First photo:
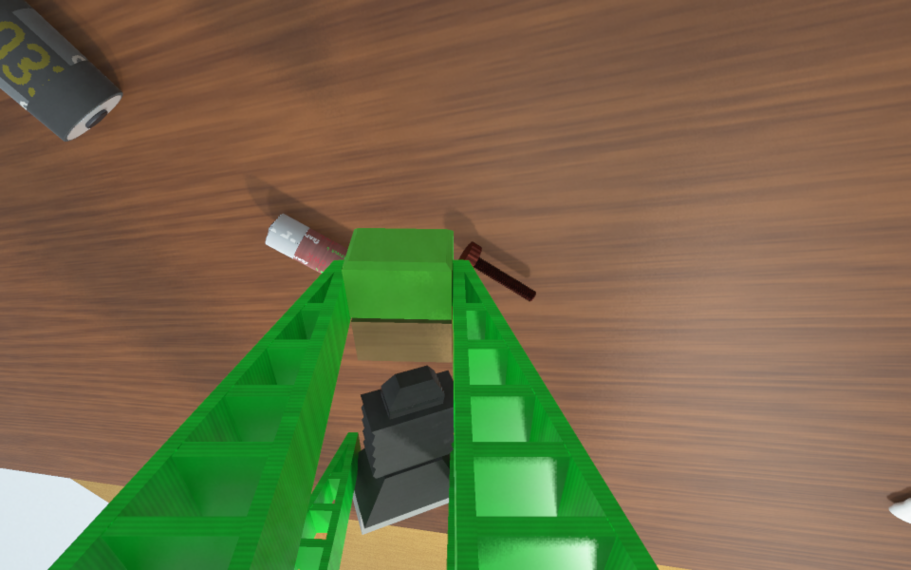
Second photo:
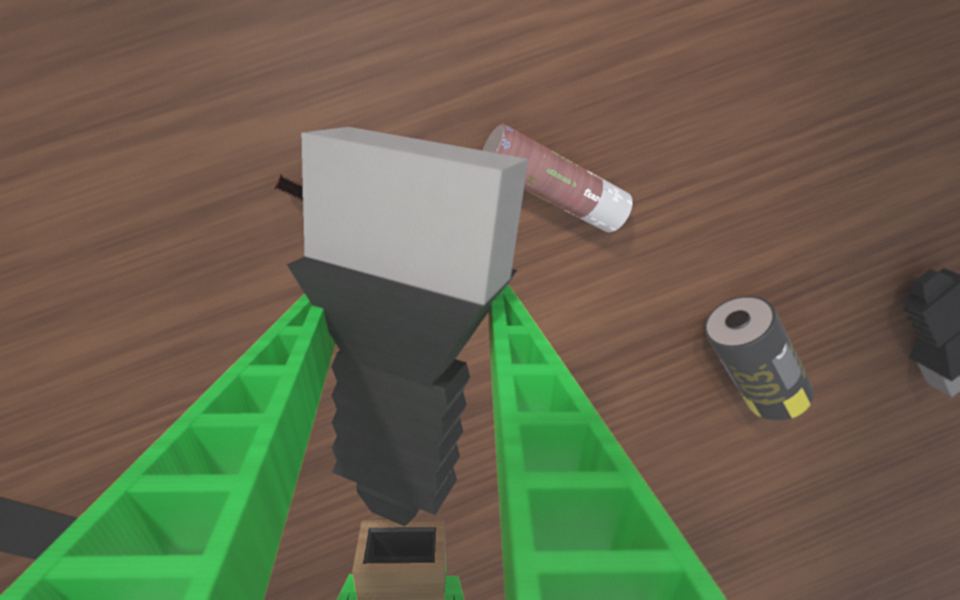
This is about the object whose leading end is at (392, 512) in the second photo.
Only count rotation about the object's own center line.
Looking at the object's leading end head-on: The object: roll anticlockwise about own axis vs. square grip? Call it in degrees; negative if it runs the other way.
23

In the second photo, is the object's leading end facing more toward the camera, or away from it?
away

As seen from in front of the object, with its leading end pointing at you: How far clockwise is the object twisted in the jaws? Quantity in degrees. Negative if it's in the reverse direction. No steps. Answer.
-23
